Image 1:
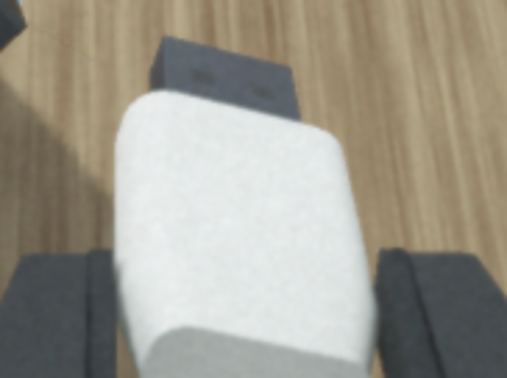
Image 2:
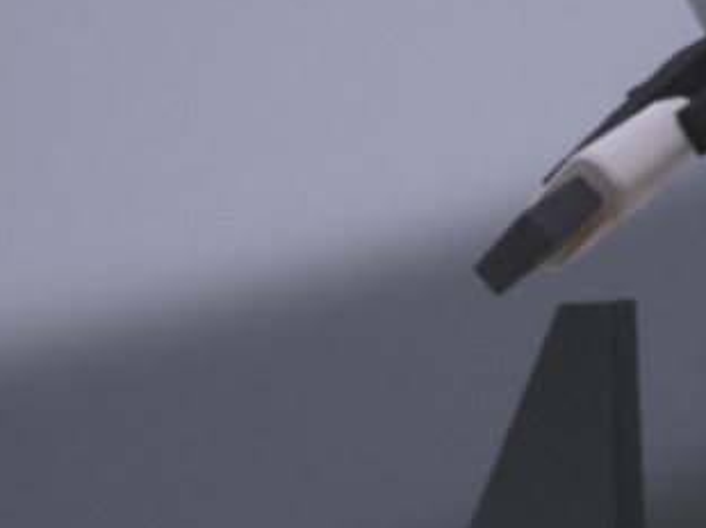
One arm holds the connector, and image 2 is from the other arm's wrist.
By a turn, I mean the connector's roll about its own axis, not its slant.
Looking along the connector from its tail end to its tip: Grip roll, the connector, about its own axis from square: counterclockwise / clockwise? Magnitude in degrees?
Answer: 16° clockwise
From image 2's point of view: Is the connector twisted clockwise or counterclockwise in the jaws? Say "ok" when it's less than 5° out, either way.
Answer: Counterclockwise
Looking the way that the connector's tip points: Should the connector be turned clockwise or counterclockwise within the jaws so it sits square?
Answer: Counterclockwise
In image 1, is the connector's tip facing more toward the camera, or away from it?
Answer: Away
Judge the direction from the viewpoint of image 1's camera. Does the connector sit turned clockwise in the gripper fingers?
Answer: Yes
